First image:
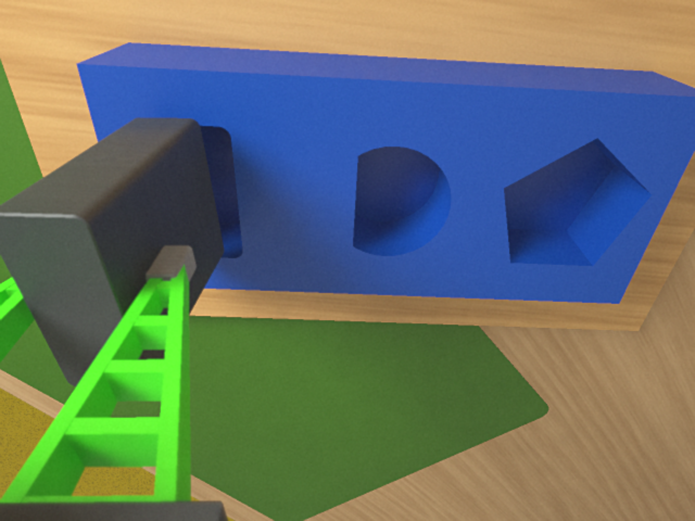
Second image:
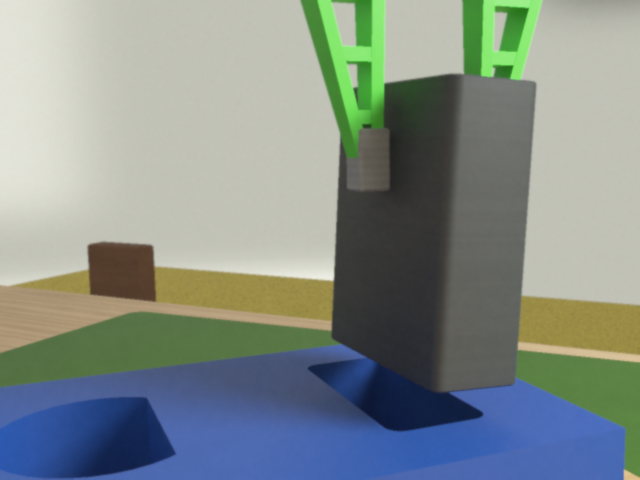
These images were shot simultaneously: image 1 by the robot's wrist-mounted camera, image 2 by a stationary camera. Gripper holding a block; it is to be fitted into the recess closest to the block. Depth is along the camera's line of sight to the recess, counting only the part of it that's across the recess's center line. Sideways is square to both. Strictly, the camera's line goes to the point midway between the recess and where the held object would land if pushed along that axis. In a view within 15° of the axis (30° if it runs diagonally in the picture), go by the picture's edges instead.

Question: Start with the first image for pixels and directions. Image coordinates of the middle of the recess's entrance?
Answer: (204, 197)

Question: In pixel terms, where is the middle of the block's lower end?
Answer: (182, 192)

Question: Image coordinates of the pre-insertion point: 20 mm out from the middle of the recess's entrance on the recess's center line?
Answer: (189, 222)

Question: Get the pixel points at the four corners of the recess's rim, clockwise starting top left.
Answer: (156, 123), (230, 126), (243, 258), (182, 256)

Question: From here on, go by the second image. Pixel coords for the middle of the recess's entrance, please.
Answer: (386, 388)

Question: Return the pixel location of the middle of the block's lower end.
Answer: (414, 358)

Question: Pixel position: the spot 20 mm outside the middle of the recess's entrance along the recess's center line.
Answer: (386, 312)

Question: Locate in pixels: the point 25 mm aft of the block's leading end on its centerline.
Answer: (420, 259)

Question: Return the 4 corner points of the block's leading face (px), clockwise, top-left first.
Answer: (327, 337), (399, 332), (520, 385), (434, 394)

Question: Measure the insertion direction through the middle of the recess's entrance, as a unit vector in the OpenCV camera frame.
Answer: [0.02, 0.99, 0.13]

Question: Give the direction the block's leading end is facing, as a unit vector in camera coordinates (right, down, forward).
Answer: [-0.04, 0.99, 0.11]

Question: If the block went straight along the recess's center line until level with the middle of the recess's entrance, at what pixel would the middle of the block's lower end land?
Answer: (414, 393)

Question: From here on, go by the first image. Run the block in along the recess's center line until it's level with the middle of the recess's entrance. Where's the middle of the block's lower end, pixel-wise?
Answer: (189, 181)

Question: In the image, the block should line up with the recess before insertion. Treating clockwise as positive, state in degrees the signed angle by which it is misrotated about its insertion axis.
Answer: -3°

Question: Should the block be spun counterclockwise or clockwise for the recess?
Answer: Clockwise

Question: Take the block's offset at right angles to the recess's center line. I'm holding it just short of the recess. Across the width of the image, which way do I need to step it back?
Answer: To the right.

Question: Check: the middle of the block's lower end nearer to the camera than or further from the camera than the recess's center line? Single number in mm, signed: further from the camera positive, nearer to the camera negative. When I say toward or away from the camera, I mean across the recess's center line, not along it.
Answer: -2.3

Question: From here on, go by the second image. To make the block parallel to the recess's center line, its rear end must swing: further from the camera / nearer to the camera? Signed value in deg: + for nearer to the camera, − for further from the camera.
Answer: 2

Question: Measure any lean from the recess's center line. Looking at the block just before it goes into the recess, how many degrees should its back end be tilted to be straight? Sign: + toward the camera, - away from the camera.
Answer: +2°
